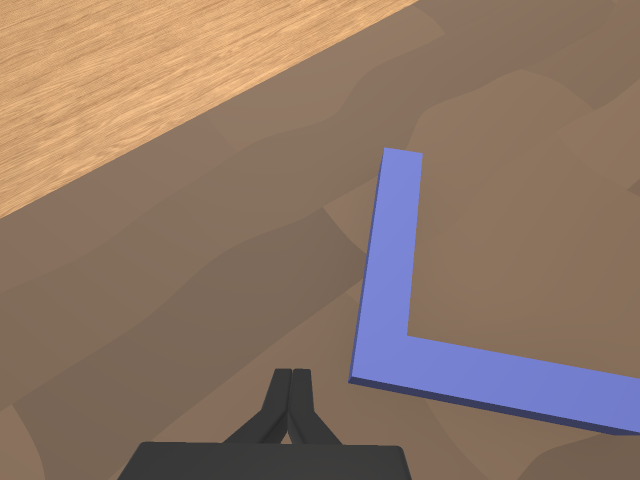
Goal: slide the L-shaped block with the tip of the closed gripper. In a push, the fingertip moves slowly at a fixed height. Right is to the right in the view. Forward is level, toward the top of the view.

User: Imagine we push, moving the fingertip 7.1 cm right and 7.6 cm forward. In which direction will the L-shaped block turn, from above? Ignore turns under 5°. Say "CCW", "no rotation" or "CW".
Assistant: CW
